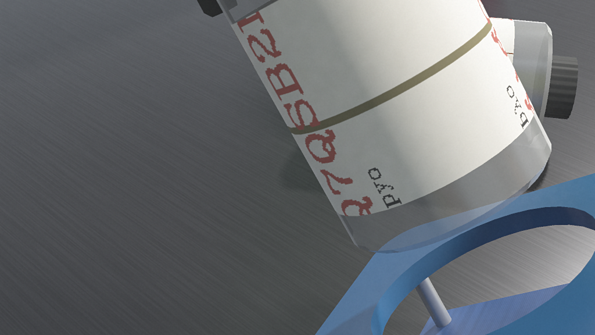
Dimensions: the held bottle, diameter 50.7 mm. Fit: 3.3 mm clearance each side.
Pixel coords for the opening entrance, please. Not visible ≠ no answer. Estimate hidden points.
x=479, y=273

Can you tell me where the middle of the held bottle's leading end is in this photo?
x=452, y=197

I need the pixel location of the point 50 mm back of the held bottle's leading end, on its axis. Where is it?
x=351, y=7

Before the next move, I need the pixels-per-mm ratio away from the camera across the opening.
1.7

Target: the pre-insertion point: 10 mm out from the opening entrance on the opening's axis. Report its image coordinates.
x=460, y=237

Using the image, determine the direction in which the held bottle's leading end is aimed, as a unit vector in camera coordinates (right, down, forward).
[0.48, 0.85, 0.20]

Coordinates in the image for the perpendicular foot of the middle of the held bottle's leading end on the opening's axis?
x=444, y=209

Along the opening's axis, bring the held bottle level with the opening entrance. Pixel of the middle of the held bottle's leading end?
x=486, y=259

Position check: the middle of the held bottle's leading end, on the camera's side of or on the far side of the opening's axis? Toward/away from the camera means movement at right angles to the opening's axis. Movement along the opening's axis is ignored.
far side

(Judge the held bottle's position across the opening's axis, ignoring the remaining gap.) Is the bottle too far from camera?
Yes

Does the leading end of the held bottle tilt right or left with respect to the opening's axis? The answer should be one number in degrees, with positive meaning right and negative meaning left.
0
